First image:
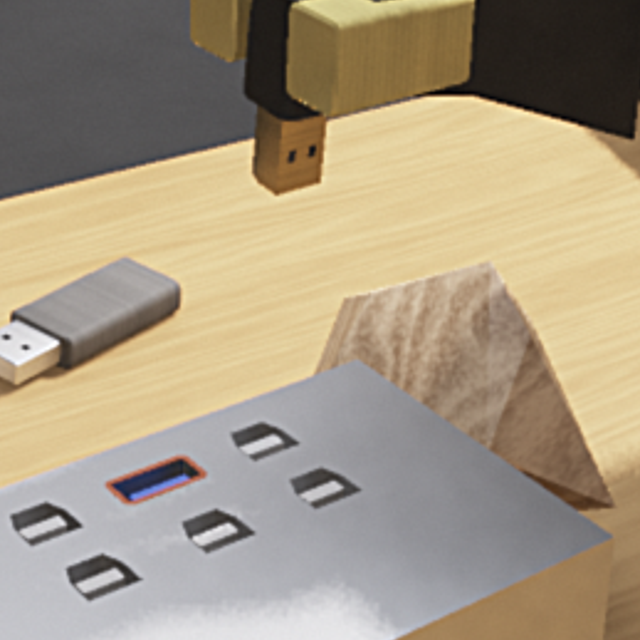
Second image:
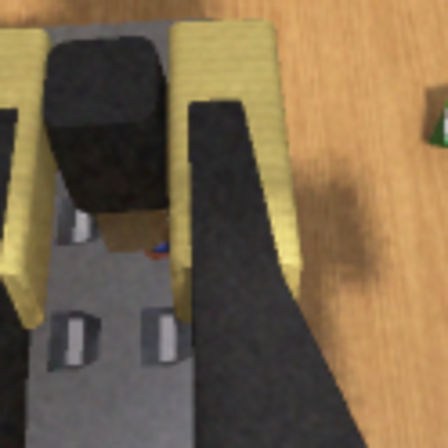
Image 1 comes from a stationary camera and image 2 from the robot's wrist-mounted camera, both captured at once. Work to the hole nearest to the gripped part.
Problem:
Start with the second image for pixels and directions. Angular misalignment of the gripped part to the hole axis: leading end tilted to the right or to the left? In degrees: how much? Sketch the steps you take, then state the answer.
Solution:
Leading end at [140, 218]
20 mm back along its center line: [115, 132]
If it were straight, that would be at [122, 131]
The difference has a component of 7.3 px to the left
At about 9.92 px/mm, that's 7.3 / 9.92 = 0.7 mm
Its rear end leans asin(0.7 / 20) = 2° that way, so its leading end points to the right
Final answer: Right, 2°
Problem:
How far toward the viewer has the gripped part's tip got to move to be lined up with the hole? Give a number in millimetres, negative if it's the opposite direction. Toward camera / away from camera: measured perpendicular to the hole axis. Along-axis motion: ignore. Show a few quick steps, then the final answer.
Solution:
The second image: leading end at [140, 218], hole at [166, 335]
The first image: leading end at [282, 180], hole at [261, 440]
Let g be the gap along the axis, d the offset away from the second image's camera, and s the offset to the right in the second image
s ≈ -0.3 mm
In the second image it looks 12.7 mm out along the axis: 0.32 g + 0.95 d = 12.7
In the first image it looks 35.2 mm out along the axis: 0.85 g - 0.41 d + 0.34 s = 35.2
Solving: g = 41.3 mm, d = -0.5 mm
Final answer: -0.5
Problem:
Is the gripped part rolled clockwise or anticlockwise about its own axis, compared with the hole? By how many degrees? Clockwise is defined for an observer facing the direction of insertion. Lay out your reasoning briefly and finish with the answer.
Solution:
Across its leading end, its midline runs from [110, 220] to [171, 216]
Matched to the hole, that would run from [109, 220] to [171, 216]
So it's rolled about 0°
Final answer: 0°
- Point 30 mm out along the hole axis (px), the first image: [273, 254]
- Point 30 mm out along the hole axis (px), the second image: [149, 252]
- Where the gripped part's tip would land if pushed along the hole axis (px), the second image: [166, 341]
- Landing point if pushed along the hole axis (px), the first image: [266, 438]
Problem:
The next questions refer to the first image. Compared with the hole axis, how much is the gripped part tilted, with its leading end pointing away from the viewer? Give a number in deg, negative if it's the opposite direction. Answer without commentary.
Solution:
1
